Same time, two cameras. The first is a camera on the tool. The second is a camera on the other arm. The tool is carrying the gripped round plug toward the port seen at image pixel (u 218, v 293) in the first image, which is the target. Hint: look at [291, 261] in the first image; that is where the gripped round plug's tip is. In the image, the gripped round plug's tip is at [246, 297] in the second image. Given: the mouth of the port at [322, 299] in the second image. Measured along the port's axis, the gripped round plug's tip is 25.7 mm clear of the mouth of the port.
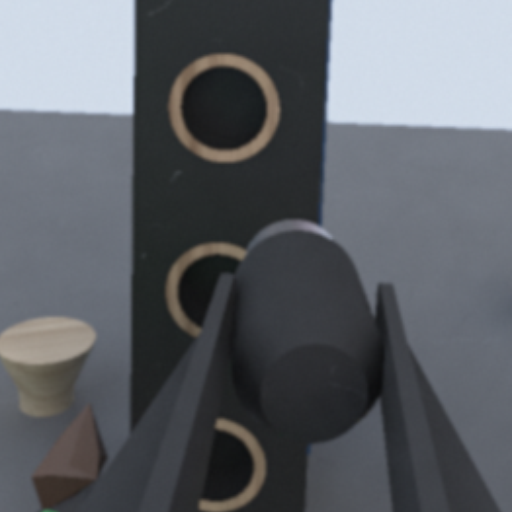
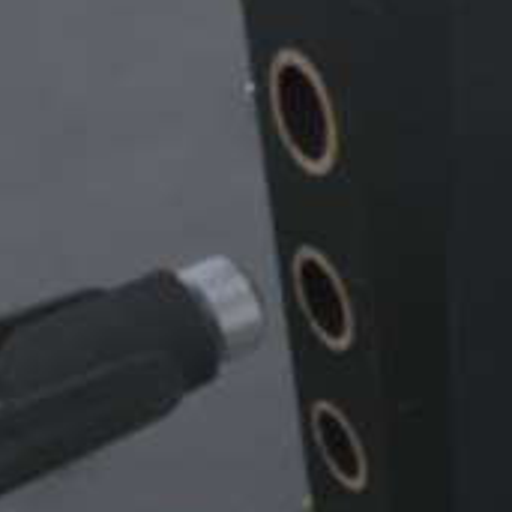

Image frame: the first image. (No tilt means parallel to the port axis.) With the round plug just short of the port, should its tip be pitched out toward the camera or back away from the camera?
Out toward the camera

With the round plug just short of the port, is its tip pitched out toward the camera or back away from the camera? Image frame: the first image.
Back away from the camera

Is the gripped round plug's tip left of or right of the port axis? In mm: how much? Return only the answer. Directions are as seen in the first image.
13.7 mm right

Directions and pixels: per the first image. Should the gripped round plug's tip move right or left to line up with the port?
left

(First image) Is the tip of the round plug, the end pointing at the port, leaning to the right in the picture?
No

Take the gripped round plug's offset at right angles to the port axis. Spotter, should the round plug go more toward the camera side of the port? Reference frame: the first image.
No

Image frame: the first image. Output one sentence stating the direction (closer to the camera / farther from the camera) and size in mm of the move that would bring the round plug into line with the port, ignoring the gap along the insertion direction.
Move it 21.8 mm farther from the camera.
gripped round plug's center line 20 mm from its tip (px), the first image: [299, 305]
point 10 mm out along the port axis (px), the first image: [213, 313]
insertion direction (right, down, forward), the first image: [0.05, -0.16, 0.99]
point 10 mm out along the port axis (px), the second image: [284, 315]
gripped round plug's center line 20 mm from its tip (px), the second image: [156, 339]
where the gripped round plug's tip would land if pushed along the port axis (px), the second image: [357, 252]
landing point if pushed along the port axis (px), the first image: [295, 216]
